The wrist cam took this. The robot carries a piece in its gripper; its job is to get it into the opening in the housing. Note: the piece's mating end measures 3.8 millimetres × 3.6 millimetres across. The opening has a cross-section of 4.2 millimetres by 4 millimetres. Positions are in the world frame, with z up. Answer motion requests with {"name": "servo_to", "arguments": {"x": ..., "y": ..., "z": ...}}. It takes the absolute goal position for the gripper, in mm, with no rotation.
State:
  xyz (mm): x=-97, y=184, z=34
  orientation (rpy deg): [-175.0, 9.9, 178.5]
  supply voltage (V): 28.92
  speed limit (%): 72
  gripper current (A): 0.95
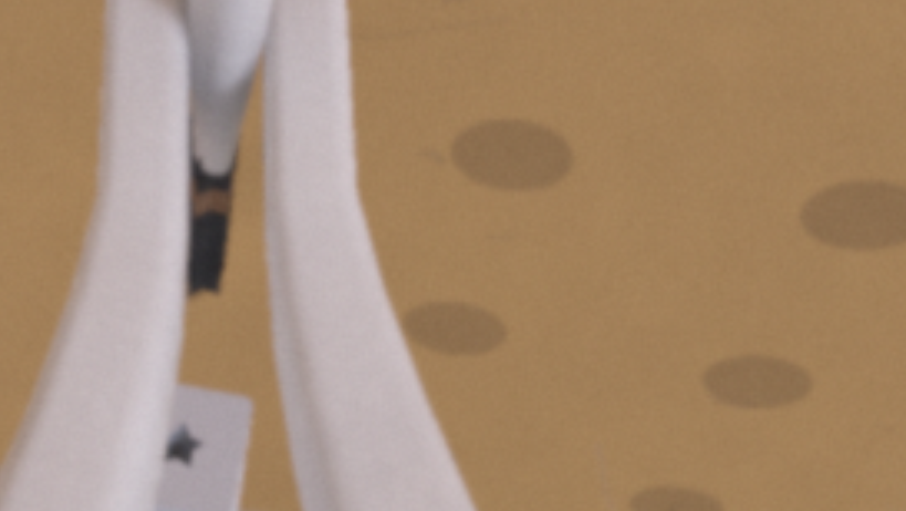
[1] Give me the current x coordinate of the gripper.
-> -97
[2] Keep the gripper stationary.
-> {"name": "servo_to", "arguments": {"x": -97, "y": 184, "z": 34}}
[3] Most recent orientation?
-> [-175.0, 9.9, 178.5]
